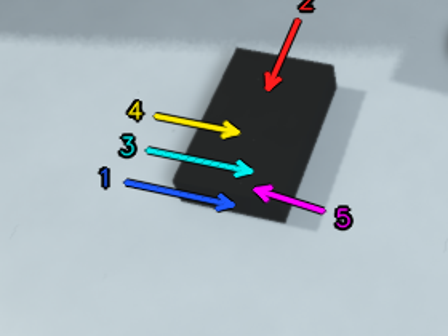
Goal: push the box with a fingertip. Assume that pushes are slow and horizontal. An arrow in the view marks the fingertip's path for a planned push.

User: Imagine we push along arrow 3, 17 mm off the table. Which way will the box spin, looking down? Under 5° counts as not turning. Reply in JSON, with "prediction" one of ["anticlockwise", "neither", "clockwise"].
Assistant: {"prediction": "anticlockwise"}
